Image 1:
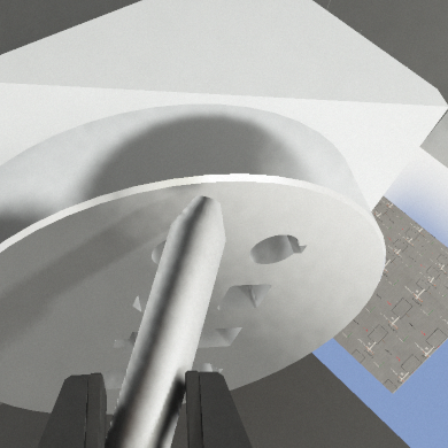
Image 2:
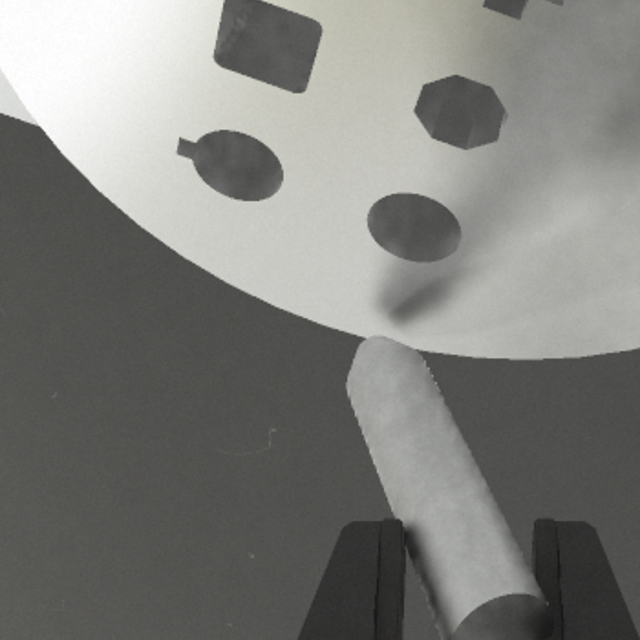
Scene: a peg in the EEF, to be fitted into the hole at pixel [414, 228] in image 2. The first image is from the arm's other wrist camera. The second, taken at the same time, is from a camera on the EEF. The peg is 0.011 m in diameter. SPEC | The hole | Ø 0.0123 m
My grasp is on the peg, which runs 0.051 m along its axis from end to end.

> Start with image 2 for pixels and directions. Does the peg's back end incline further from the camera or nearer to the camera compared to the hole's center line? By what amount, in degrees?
nearer, 24 deg
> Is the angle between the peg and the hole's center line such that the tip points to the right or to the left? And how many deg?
left, 23 deg
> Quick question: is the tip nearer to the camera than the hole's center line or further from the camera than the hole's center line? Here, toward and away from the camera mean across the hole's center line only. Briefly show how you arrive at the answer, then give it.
Image 2: tip at x=375, y=352, hole at x=414, y=228
Image 1: tip at x=207, y=201, hole at x=178, y=251
Let g be the gap along the axis, d the offset away from image 2's camera, and s the offset to the right in image 2
s ≈ -0.1 mm
In image 2 it looks 17.7 mm out along the axis: 0.73 g + 0.68 d = 17.7
In image 1 it looks -8.0 mm out along the axis: 0.85 g - 0.49 d - 0.18 s = -8.0
Solving: g = 3.4 mm, d = 22.3 mm
So: further
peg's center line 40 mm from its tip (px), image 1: x=147, y=410
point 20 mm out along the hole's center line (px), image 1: x=199, y=334
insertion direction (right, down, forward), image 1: [-0.18, -0.71, 0.68]
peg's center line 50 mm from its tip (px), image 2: x=497, y=628
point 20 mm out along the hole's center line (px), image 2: x=376, y=351
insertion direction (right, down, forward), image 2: [0.18, -0.62, 0.77]
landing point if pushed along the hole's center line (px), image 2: x=380, y=333
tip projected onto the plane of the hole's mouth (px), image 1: x=203, y=188
